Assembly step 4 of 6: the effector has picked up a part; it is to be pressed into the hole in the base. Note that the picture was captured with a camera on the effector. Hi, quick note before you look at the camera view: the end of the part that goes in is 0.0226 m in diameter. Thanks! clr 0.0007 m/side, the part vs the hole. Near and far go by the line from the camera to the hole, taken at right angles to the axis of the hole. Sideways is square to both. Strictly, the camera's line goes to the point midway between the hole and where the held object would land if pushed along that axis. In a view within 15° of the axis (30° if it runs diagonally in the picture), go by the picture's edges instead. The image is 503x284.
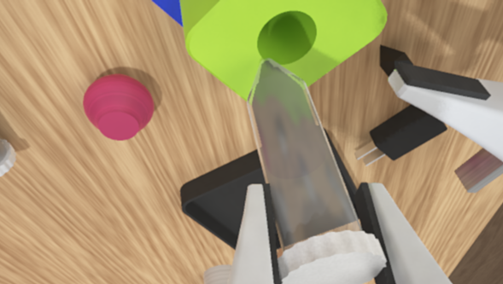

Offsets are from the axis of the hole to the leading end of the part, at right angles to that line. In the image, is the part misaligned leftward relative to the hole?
Yes
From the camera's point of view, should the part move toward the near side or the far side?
Toward the near side.
